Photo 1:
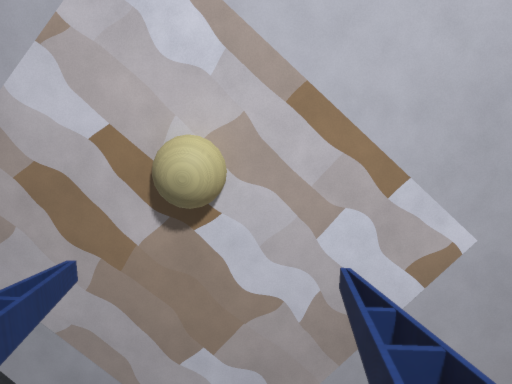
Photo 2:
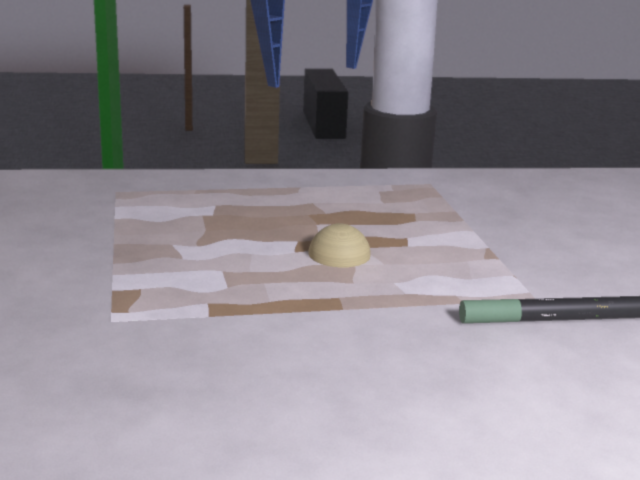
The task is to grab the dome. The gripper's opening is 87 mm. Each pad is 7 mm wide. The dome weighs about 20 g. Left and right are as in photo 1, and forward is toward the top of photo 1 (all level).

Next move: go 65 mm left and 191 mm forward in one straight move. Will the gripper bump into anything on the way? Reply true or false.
false
